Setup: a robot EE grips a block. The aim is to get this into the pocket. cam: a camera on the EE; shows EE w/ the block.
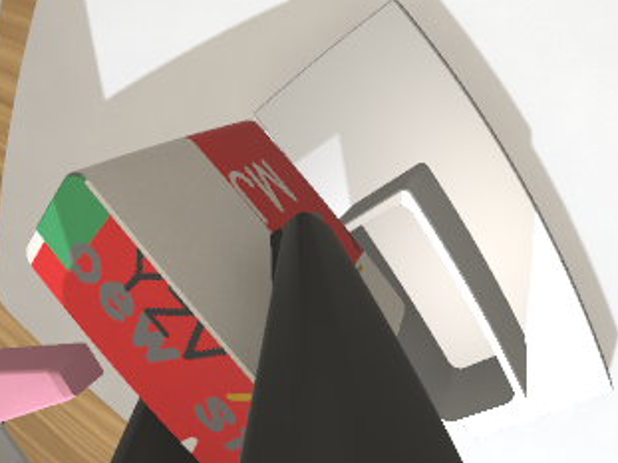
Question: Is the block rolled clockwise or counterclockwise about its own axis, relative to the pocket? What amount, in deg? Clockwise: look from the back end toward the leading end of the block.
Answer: Counterclockwise, 4.2 deg
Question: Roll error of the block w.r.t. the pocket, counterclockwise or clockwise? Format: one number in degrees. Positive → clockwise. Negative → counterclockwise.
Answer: -4.2
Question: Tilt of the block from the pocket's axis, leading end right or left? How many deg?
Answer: Left, 2.4 deg
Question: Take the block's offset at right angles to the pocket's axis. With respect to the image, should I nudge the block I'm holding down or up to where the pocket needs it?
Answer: down
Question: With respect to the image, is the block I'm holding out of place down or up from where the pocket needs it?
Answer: up
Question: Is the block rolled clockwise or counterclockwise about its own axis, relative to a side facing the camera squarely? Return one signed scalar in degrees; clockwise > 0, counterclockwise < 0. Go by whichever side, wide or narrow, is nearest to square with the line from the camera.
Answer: +5.4
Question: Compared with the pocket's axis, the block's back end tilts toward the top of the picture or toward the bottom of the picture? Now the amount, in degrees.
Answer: Up, 1.7 deg
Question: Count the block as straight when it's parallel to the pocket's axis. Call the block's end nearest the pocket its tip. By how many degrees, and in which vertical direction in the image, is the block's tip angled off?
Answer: 1.7° down
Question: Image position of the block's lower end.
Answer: [299, 237]
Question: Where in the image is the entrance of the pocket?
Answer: [429, 325]
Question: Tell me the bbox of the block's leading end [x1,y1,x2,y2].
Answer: [194, 114, 410, 349]
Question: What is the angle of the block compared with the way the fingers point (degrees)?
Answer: 34.1 deg
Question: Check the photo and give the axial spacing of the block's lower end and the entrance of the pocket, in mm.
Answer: 4 mm
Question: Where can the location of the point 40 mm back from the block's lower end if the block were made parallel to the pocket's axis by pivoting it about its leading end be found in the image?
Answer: [194, 336]
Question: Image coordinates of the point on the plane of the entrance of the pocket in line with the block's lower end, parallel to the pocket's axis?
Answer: [306, 231]
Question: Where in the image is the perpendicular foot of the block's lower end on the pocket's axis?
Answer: [426, 334]
